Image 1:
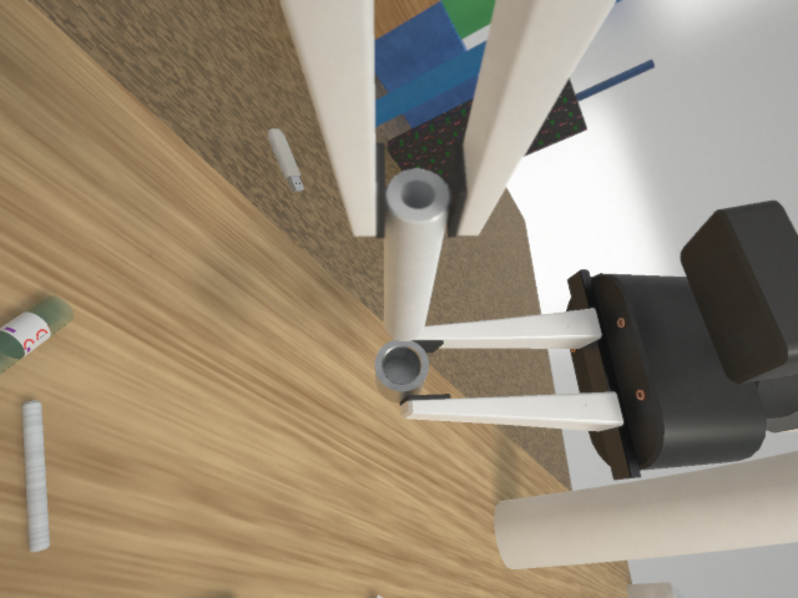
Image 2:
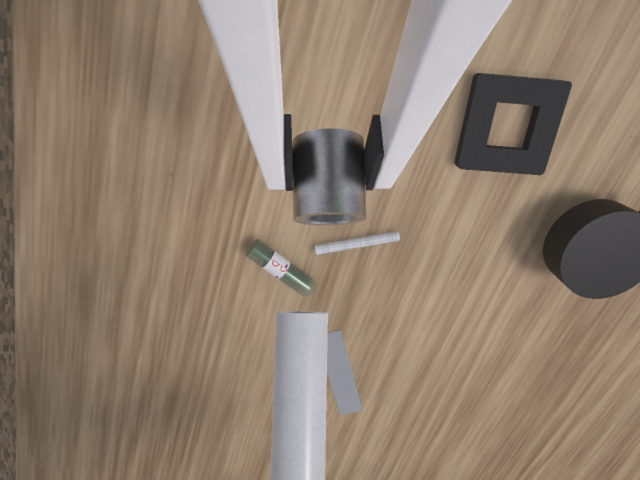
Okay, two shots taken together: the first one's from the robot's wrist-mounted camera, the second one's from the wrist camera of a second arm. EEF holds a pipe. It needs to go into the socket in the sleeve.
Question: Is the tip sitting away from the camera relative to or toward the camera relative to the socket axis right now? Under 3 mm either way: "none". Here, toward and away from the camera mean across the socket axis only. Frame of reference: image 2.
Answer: none
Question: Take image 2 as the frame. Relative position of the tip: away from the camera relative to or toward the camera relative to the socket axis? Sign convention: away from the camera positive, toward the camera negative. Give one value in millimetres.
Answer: -1.0
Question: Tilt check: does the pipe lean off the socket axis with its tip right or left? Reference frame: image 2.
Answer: right
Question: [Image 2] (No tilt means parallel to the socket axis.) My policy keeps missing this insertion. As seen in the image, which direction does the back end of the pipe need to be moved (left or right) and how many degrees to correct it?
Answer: Right, 2 degrees
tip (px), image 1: (404, 322)
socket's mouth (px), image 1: (401, 364)
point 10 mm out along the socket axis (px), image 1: (402, 358)
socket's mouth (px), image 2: (329, 219)
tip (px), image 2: (301, 312)
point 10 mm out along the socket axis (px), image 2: (330, 252)
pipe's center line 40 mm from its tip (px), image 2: (298, 459)
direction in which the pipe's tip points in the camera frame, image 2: [0.02, -0.99, 0.13]
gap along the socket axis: 27.2 mm
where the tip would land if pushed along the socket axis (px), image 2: (300, 219)
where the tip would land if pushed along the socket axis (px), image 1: (401, 344)
